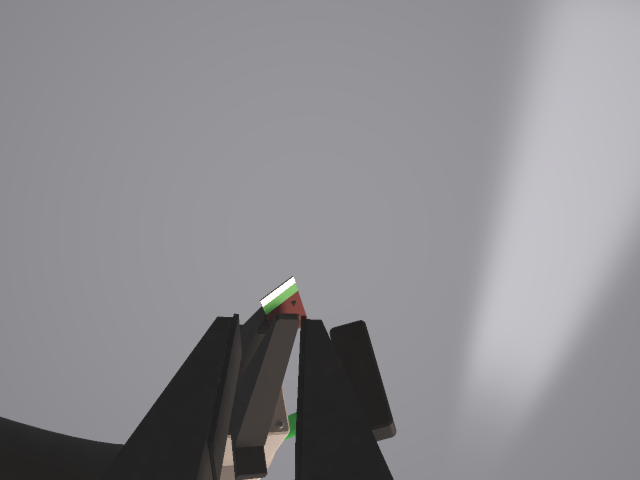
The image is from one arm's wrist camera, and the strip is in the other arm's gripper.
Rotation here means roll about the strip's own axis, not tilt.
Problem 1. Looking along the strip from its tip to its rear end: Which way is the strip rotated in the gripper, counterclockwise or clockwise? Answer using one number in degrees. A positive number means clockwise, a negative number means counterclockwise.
-28

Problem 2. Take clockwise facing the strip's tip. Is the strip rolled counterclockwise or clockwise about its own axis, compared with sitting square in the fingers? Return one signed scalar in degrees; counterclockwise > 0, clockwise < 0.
28

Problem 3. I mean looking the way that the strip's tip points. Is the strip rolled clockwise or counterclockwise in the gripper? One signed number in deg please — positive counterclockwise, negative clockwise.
-28

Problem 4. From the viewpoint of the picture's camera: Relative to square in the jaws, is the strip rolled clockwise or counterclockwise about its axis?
Counterclockwise
